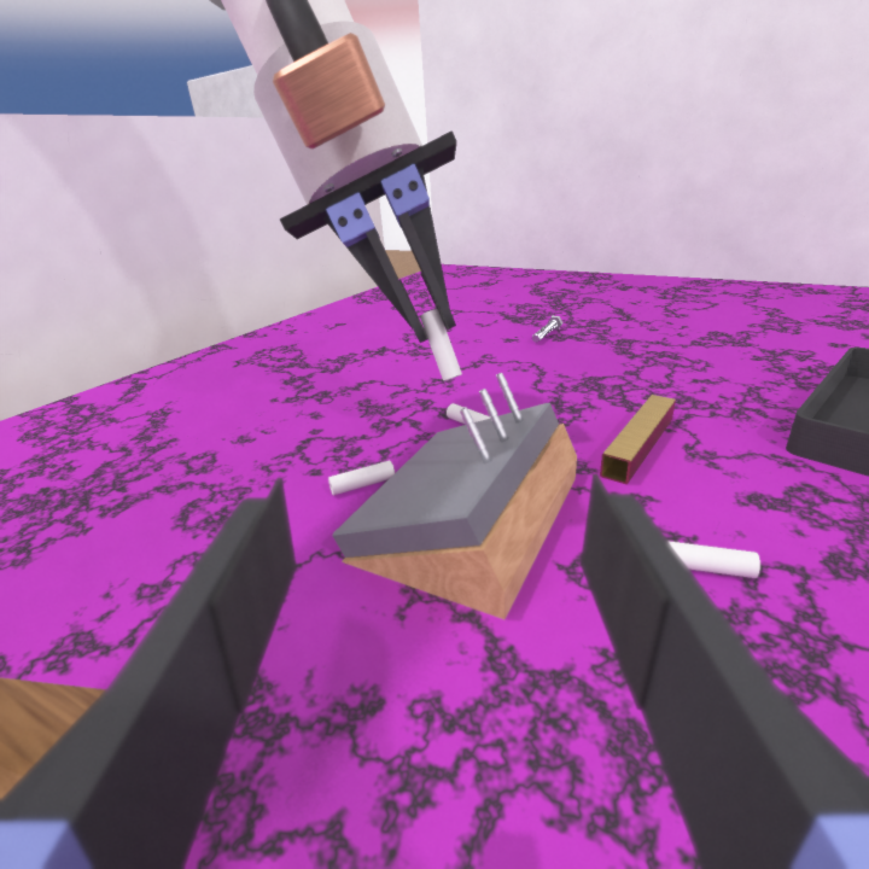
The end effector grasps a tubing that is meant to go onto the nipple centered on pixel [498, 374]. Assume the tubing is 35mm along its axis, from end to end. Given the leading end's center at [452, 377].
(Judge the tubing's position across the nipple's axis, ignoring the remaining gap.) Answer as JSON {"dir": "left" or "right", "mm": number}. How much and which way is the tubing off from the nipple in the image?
{"dir": "left", "mm": 21.4}

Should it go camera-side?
Yes.

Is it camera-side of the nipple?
No.

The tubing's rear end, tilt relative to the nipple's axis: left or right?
right

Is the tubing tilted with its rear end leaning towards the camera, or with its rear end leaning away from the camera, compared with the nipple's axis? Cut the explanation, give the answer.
away

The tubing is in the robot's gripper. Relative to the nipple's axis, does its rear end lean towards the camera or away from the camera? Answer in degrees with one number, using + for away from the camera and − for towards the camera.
11

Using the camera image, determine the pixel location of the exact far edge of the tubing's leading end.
[453, 377]

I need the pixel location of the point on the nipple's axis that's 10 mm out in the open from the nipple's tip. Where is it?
[490, 355]

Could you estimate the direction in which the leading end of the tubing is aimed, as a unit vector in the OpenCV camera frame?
[0.35, 0.94, 0.07]

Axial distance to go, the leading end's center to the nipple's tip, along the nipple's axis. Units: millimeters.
5.3 mm

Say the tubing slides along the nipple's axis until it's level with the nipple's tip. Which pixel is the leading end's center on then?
[457, 387]
